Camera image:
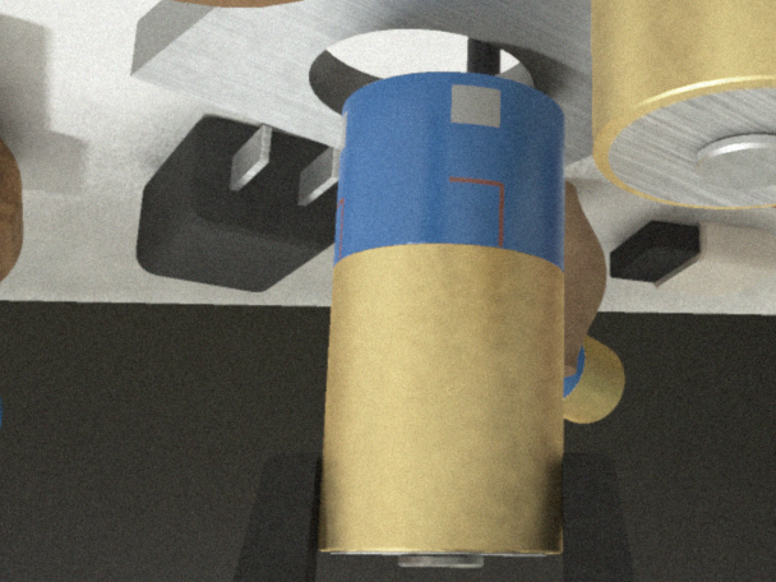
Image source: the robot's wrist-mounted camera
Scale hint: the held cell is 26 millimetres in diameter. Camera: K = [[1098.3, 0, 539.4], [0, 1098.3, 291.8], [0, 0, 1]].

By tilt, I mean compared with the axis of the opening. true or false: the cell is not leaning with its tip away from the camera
true

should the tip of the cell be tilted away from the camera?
yes

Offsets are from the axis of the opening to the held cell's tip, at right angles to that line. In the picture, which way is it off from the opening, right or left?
right
